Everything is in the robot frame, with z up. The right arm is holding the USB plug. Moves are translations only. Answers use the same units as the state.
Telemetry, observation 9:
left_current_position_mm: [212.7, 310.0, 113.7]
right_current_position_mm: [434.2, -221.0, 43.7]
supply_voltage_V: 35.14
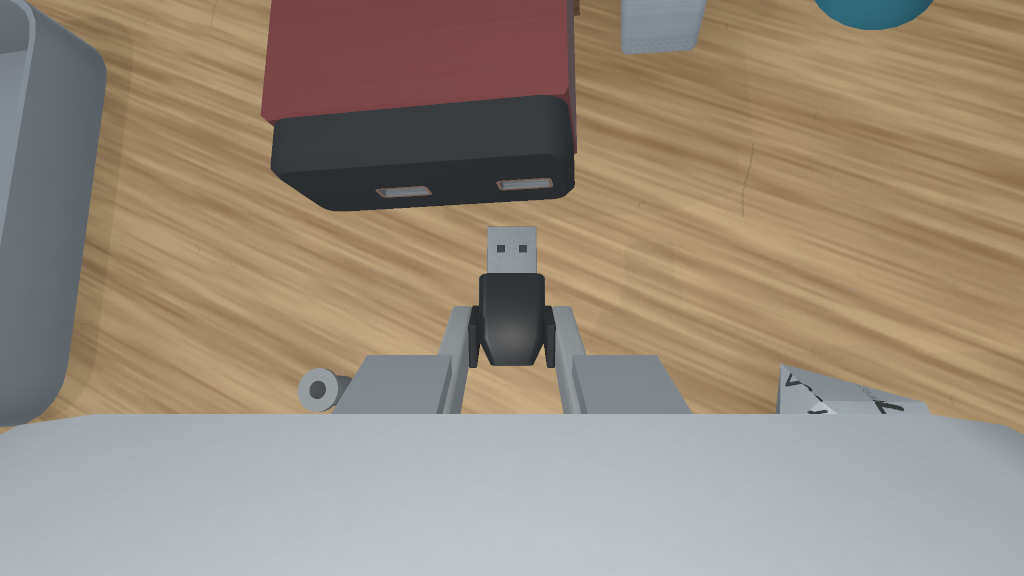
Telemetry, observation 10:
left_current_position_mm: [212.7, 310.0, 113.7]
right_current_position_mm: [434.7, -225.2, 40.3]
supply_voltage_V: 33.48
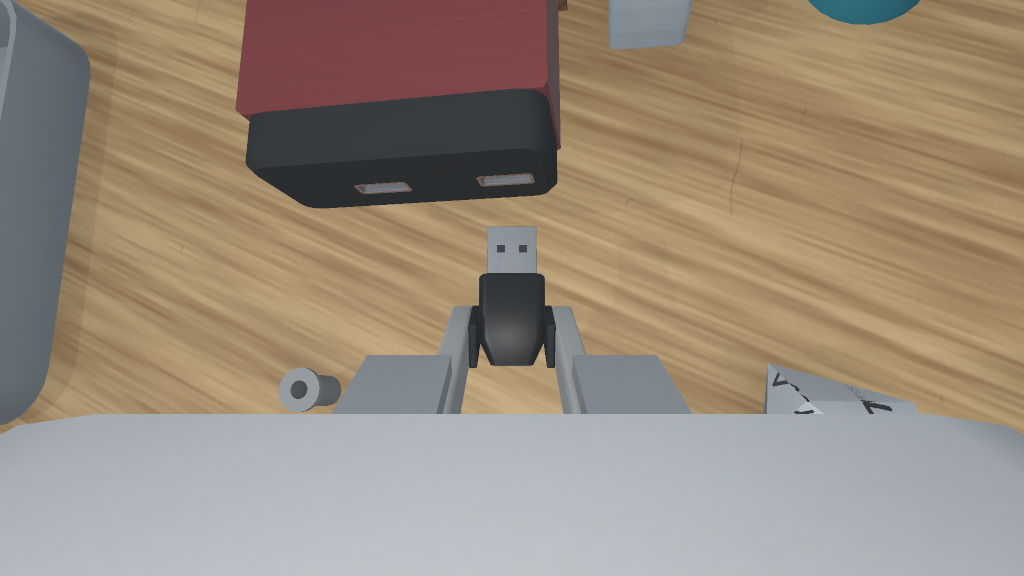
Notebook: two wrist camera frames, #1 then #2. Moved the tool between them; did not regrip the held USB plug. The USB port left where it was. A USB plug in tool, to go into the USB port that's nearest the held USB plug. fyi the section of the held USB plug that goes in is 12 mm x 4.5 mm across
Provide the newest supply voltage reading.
33.48 V
